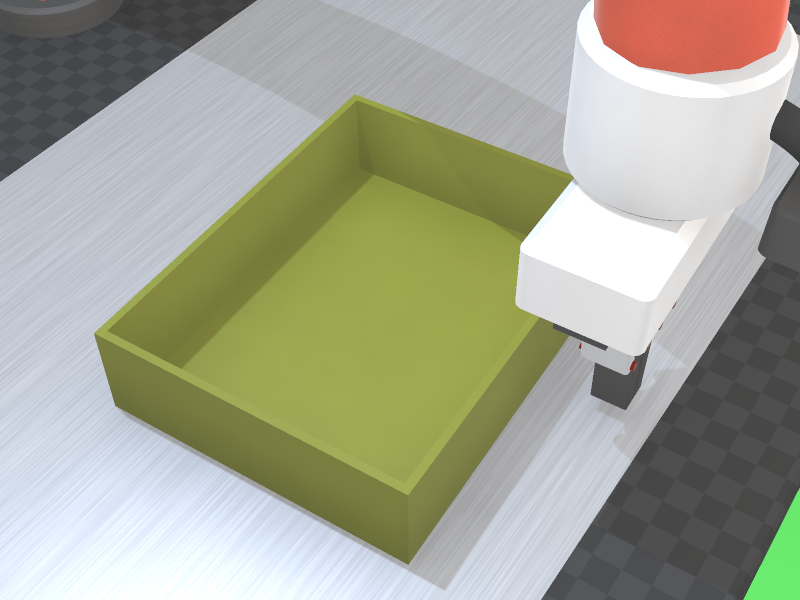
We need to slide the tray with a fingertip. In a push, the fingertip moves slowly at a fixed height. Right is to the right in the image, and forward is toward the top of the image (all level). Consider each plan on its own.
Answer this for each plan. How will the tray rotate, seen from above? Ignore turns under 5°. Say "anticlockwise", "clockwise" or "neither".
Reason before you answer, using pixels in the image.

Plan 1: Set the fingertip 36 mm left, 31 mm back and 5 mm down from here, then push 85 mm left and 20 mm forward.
Center of mass: (378, 311)
Path: (541, 451) to (350, 417)
Looking along the push, its line passes 57 mm left of the center of mass.
Pushing on the left turns it clockwise.
Answer: clockwise

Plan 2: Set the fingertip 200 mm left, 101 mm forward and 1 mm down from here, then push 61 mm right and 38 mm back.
Center of mass: (378, 311)
Path: (207, 243) to (320, 295)
The line of the push goes through the center of mass.
That leaves almost no lever to turn it.
Answer: neither
